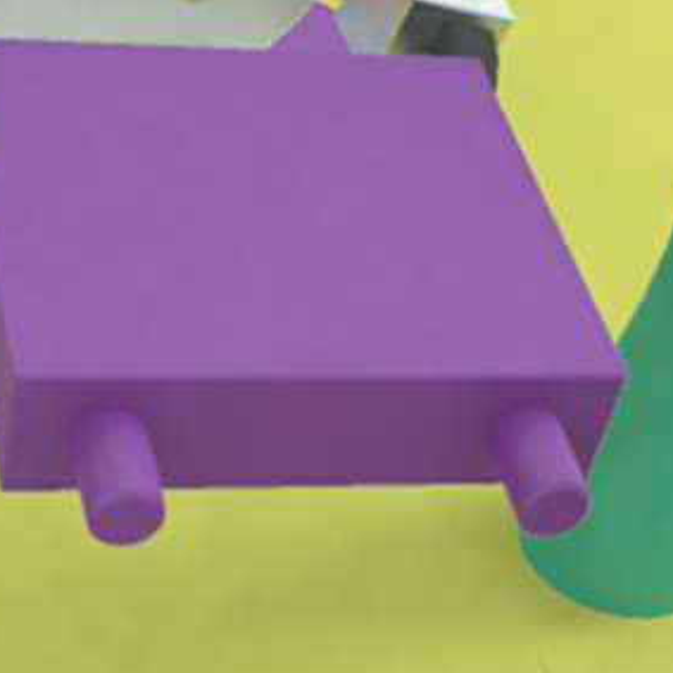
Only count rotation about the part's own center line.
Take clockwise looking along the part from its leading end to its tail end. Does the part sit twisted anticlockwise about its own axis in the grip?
yes
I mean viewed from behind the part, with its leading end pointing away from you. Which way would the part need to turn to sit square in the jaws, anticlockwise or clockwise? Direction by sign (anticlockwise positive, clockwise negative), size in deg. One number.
+13.8
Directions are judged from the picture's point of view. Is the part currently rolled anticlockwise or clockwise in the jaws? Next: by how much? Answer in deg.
13.8 degrees anticlockwise
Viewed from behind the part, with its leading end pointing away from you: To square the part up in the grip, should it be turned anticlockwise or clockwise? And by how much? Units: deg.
13.8 degrees anticlockwise
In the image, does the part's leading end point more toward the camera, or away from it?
toward
